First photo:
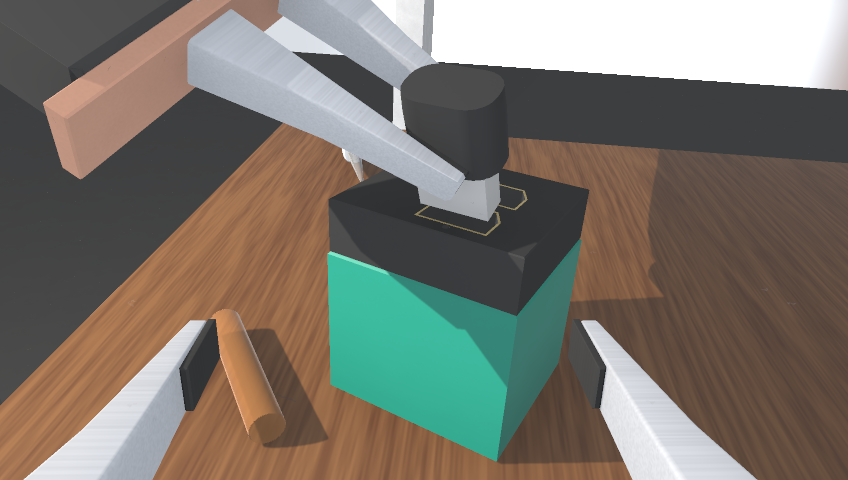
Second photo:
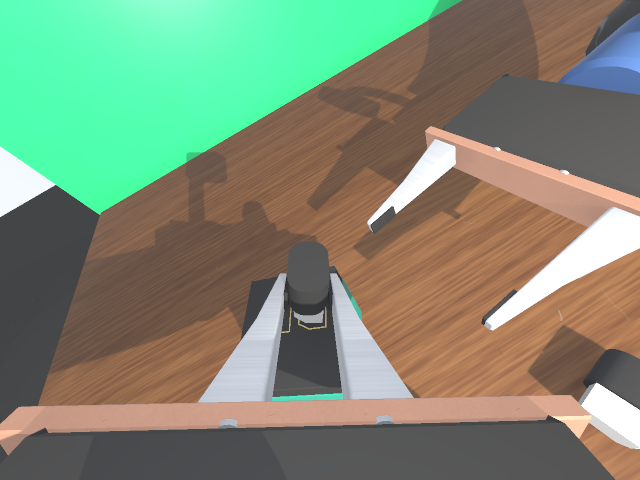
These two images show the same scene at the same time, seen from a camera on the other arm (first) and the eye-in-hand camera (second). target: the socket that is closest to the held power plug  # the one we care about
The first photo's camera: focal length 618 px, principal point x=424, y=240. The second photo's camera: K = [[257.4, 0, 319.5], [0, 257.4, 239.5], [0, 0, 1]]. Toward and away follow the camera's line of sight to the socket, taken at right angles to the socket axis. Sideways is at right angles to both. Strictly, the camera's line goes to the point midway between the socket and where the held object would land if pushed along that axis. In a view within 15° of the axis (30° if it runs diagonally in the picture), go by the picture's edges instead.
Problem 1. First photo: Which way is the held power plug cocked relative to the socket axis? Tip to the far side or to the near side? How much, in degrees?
20° to the far side

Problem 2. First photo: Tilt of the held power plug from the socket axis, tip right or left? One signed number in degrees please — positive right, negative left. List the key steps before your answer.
Tip at x=464, y=196
30 mm back along its center line: x=454, y=113
If it were straight, that would be at x=473, y=96
The difference has a component of 16.6 px left
At about 3.71 px/mm, that's 16.6 / 3.71 = 4.5 mm
Its tail end leans asin(4.5 / 30) = 9° that way, so its tip points right
Answer: 9

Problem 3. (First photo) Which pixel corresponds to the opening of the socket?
x=462, y=215

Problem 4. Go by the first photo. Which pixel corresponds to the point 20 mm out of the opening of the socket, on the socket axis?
x=467, y=152

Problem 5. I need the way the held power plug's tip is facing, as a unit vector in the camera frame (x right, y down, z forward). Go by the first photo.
[0.13, 0.68, 0.72]

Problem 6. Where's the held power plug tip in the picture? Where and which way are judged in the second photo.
x=308, y=303

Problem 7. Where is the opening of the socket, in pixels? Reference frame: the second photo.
x=312, y=308

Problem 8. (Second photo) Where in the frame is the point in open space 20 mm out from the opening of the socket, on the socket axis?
x=298, y=292

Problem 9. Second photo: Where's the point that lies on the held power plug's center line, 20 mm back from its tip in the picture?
x=308, y=285

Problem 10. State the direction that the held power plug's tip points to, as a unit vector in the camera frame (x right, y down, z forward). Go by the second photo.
[-0.04, 0.63, 0.77]

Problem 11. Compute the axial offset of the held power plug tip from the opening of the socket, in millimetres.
6.3

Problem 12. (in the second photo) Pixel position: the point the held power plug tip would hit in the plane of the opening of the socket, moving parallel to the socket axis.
x=312, y=308

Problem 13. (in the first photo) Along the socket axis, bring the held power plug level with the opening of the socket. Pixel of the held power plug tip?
x=462, y=215
